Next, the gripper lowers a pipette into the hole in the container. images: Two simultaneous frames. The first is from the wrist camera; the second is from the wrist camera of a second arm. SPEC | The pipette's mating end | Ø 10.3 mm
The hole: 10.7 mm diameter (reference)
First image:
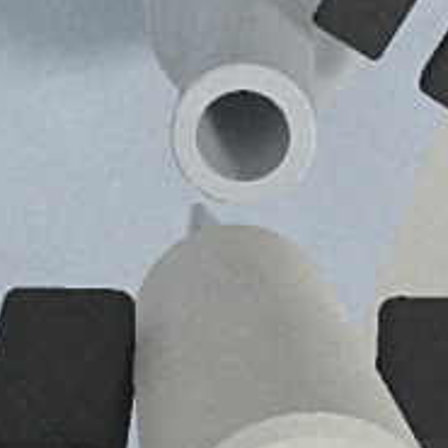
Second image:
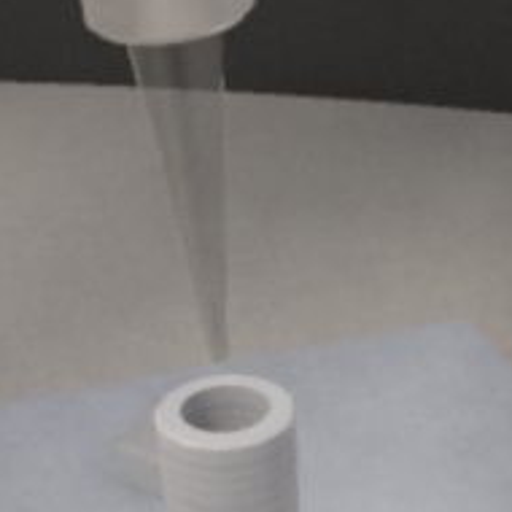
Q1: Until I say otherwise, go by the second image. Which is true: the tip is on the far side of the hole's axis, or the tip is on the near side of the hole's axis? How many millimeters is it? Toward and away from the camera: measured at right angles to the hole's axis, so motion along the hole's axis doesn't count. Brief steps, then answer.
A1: The second image: tip at (219, 357), hole at (225, 408)
The first image: tip at (198, 212), hole at (243, 136)
Let g be the gap along the axis, d the offset away from the second image's camera, and s the offset to the right in the second image
s ≈ -0.2 mm
In the second image it looks 6.4 mm out along the axis: 0.86 g + 0.52 d = 6.4
In the first image it looks 9.0 mm out along the axis: 0.29 g + 0.87 d - 0.4 s = 9.0
Solving: g = 1.6 mm, d = 9.7 mm
=> 9.7 mm to the far side

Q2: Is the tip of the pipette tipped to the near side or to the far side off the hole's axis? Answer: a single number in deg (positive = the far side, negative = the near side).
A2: 10

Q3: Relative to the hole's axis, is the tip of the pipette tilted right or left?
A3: Right
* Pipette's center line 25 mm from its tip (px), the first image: (215, 265)
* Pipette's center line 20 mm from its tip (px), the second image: (200, 221)
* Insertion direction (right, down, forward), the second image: [0.10, 0.89, 0.44]
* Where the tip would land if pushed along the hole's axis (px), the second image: (220, 368)
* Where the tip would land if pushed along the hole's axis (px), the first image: (199, 207)

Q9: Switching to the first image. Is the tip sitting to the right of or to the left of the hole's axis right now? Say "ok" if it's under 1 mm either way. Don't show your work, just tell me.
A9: Left

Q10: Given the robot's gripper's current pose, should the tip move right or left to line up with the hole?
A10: Right
